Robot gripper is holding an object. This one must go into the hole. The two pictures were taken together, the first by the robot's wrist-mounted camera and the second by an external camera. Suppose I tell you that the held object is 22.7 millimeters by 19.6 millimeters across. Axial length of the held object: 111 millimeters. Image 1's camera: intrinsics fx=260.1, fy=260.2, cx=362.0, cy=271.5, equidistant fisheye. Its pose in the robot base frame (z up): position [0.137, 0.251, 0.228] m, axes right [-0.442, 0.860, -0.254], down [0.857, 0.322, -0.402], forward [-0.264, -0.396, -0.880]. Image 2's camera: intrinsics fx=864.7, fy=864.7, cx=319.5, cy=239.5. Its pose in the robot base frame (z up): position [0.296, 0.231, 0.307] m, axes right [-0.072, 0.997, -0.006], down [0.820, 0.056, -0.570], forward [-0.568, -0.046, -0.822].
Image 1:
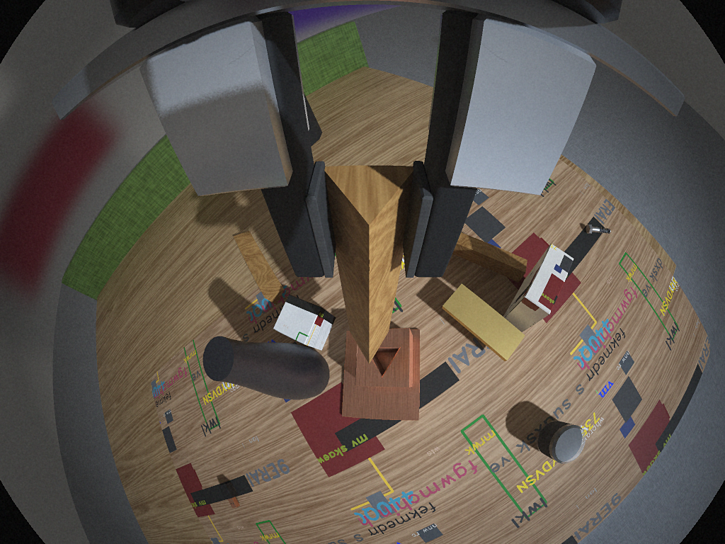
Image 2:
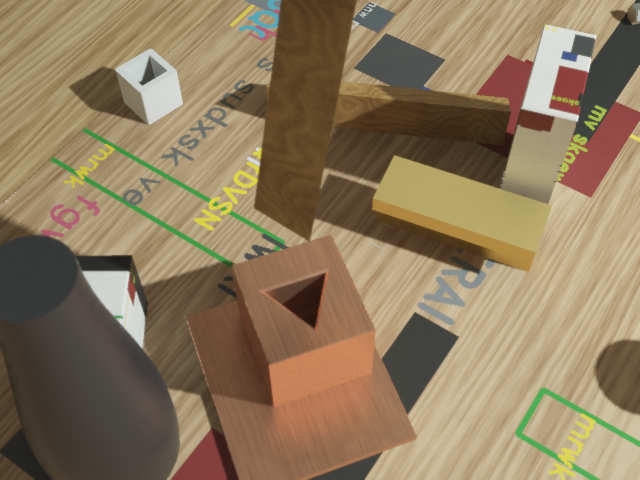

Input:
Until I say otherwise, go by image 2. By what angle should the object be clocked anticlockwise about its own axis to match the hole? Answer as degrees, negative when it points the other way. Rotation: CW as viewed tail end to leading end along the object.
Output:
-3
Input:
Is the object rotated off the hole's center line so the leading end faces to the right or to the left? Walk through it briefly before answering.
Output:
Leading end at (293, 215)
50 mm back along its center line: (316, 83)
If it were straight, that would be at (288, 107)
The difference has a component of 29.8 px to the right
At about 3.57 px/mm, that's 29.8 / 3.57 = 8.3 mm
Its tail end leans asin(8.3 / 50) = 10° that way, so its leading end points to the left
Final answer: left
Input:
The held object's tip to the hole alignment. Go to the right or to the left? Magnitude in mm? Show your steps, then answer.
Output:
Leading end at (293, 215), hole at (301, 296)
Gap along the axis ≈ 42.9 mm
Pushed straight in, it lands at (297, 285)
Its miss has a component of 3.9 px to the left
Scale that way ≈ 2.76 px/mm
Offset = 3.9 / 2.76 = 1.4 mm
Final answer: right, 1.4 mm
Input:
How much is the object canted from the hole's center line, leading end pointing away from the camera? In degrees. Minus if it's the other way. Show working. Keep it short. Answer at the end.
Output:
Leading end at (293, 215)
50 mm back along its center line: (316, 83)
If it were straight, that would be at (288, 107)
The difference has a component of 27.8 px further from the camera
At about 2.59 px/mm, that's 27.8 / 2.59 = 10.7 mm
Its tail end leans asin(10.7 / 50) = 12° that way, so its leading end points nearer to the camera
Final answer: -12
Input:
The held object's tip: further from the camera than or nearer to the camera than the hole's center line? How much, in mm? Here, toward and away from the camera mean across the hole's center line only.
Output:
further, 4.7 mm
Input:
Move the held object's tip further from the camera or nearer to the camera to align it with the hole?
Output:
nearer
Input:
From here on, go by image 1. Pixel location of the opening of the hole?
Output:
(382, 357)
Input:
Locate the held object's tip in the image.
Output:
(369, 342)
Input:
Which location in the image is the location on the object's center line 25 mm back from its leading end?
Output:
(369, 327)
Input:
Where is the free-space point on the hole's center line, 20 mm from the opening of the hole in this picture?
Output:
(376, 354)
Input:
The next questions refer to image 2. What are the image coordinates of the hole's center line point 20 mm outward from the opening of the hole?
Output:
(300, 266)
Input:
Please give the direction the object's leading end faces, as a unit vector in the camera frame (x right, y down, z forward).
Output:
[-0.15, 0.73, 0.66]
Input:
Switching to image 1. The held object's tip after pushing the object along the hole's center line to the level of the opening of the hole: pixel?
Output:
(382, 351)
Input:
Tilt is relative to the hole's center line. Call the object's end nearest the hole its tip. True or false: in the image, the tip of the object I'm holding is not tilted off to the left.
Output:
False
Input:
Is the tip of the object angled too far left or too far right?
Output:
Too far left
